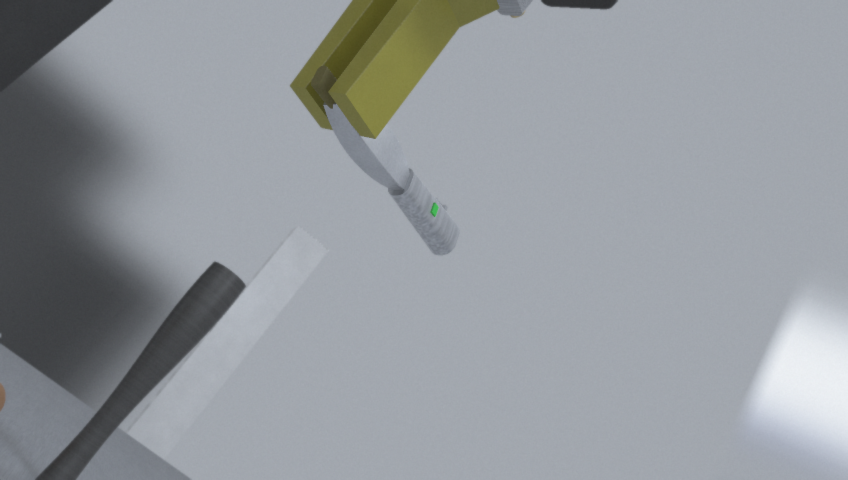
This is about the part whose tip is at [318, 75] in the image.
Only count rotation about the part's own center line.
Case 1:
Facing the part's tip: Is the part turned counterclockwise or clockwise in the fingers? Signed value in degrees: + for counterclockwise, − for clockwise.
13.3
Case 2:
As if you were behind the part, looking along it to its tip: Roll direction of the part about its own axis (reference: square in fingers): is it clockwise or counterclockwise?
clockwise
